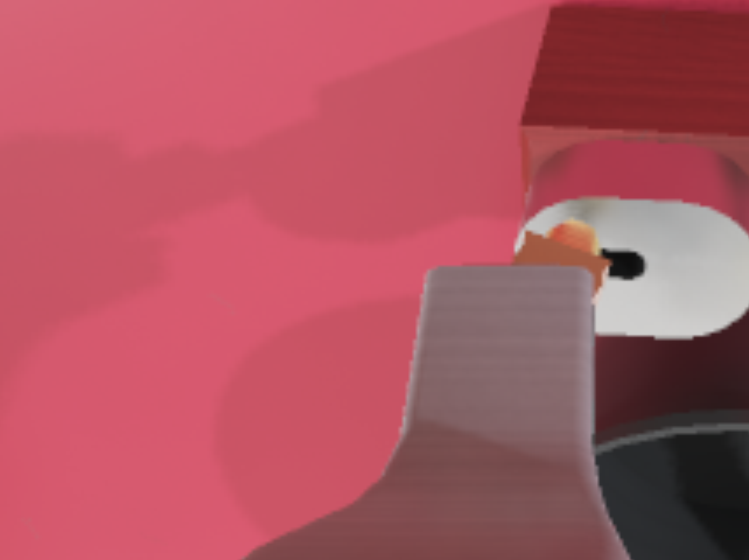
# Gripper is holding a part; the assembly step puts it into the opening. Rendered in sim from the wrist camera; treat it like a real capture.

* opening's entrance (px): (615, 264)
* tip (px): (580, 228)
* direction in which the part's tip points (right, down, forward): [0.25, -0.70, 0.67]
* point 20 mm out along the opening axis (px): (593, 416)
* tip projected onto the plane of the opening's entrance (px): (582, 218)
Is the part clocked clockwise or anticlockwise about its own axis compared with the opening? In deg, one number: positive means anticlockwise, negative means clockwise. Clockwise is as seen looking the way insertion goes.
-14
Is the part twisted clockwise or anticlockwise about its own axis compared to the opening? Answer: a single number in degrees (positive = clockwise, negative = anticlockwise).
14
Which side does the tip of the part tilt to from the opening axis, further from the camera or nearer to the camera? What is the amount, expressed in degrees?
4 deg nearer
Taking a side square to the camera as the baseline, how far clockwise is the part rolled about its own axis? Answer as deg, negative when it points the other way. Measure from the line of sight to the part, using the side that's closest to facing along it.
-6
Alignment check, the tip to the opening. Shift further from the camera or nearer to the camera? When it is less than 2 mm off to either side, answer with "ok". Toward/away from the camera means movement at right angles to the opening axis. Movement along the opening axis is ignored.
further
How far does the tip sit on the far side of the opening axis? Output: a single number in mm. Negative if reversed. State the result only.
-4
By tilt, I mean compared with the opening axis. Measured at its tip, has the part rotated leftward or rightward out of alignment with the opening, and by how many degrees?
Rightward, 9°
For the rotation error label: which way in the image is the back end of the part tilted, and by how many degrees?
Left, 9°
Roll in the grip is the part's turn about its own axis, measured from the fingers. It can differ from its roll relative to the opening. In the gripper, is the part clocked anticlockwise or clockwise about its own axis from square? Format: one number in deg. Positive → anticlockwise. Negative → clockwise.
-14
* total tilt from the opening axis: 10 deg
